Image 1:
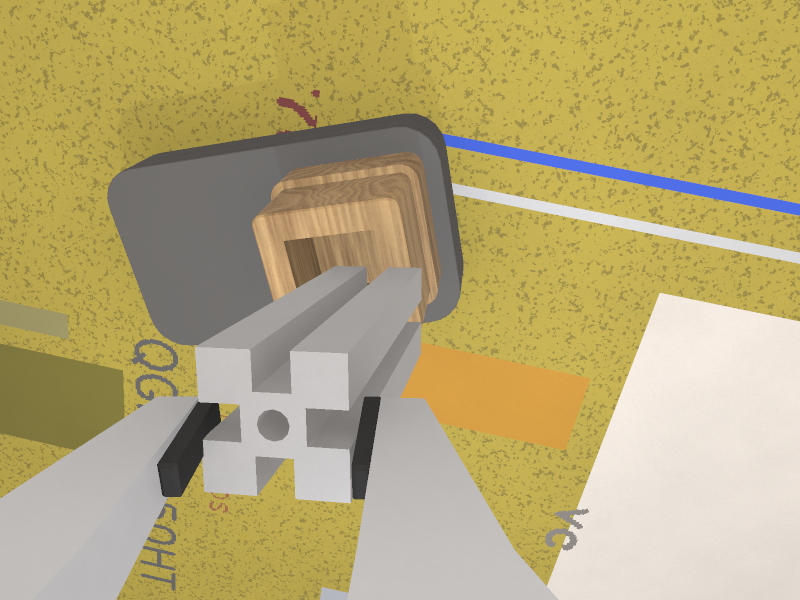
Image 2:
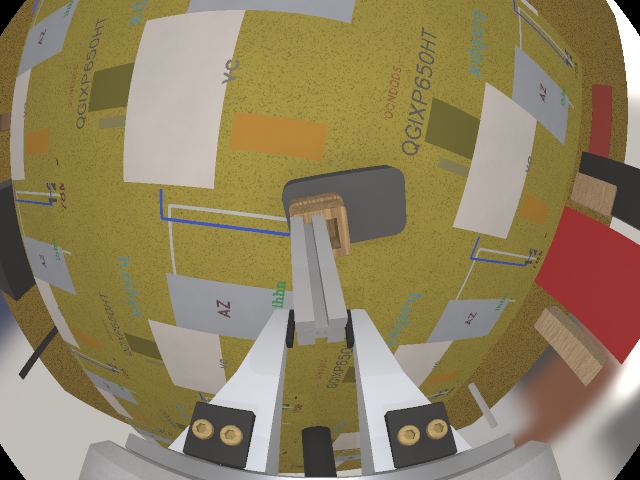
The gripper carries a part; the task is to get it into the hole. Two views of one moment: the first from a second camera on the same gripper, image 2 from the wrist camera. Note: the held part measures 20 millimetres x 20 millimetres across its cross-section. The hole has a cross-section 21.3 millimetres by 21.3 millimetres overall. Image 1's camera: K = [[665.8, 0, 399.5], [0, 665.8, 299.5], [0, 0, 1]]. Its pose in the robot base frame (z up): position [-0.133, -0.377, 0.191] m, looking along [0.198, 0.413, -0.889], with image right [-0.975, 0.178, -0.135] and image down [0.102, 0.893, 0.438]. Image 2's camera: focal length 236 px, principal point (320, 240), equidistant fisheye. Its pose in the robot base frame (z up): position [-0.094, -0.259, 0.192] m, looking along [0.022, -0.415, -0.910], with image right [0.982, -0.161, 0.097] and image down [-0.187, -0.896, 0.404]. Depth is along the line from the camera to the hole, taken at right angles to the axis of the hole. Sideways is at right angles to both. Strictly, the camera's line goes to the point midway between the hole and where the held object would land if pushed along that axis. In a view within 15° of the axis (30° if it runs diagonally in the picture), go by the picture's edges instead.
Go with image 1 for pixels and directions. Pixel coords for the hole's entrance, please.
(338, 278)
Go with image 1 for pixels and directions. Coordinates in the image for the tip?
(378, 309)
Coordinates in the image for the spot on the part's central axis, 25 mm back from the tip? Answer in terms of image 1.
(353, 336)
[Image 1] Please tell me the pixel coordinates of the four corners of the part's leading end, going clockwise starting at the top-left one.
(335, 266), (421, 267), (421, 353), (337, 349)
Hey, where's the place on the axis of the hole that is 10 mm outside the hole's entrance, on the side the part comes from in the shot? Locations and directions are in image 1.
(328, 296)
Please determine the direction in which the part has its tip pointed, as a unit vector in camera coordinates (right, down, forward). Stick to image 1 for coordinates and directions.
[0.16, -0.20, 0.97]
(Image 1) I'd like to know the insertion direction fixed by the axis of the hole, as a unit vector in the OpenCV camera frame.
[0.13, -0.44, 0.89]
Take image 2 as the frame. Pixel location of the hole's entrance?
(322, 236)
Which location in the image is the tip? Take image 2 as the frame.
(307, 229)
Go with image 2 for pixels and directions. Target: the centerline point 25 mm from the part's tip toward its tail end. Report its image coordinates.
(311, 257)
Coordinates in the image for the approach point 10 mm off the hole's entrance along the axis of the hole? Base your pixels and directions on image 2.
(324, 242)
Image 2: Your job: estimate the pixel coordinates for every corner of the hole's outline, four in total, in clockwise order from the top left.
(303, 224), (336, 217), (340, 247), (309, 253)
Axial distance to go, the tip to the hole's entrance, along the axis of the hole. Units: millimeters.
3.1 mm
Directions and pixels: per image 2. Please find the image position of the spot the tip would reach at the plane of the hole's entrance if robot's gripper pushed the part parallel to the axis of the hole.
(307, 227)
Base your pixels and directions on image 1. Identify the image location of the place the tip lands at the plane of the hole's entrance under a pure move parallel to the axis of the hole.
(380, 303)
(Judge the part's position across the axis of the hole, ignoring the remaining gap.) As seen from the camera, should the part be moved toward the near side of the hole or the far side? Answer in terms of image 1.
near
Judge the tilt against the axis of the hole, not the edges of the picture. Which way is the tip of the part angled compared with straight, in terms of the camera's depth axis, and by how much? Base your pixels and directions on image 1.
Away from the camera, 13°
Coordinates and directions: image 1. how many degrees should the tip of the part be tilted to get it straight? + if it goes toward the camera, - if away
+13°
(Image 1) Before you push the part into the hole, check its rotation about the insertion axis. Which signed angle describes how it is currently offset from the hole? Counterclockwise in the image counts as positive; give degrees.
-8°
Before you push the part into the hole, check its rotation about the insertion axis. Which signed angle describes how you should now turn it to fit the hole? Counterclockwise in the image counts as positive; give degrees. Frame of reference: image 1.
+8°
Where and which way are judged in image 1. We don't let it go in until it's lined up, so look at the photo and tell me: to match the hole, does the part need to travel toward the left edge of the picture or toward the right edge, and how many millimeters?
Toward the left edge, 11.5 mm
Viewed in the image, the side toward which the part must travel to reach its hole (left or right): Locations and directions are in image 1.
Left
